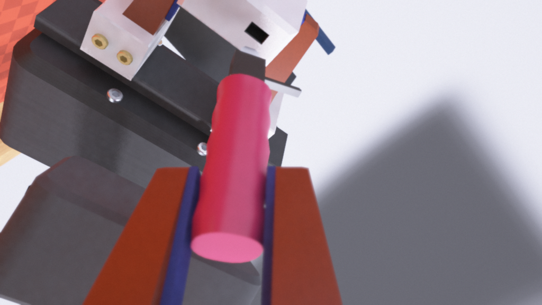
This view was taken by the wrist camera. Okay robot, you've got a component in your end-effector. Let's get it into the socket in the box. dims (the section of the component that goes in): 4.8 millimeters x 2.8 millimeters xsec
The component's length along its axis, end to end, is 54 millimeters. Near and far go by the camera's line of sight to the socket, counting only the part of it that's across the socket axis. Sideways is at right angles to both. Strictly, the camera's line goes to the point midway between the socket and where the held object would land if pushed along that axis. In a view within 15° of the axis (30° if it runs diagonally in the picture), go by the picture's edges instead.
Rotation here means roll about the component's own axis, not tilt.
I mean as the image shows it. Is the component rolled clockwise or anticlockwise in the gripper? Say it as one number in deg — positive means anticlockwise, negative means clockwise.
-24

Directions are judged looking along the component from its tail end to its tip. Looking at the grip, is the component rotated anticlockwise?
no

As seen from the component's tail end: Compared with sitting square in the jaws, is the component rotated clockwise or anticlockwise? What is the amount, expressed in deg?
24° clockwise

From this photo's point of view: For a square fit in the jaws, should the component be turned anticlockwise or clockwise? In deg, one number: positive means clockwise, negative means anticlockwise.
-24
